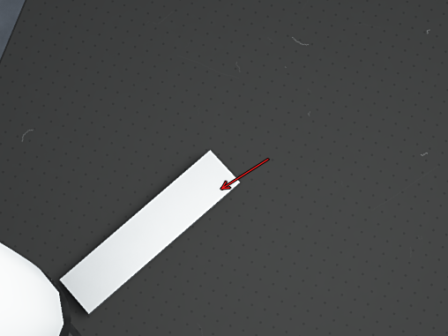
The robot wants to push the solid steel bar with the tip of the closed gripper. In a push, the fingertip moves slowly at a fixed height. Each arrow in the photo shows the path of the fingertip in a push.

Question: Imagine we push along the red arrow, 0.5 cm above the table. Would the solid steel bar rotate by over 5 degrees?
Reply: No.
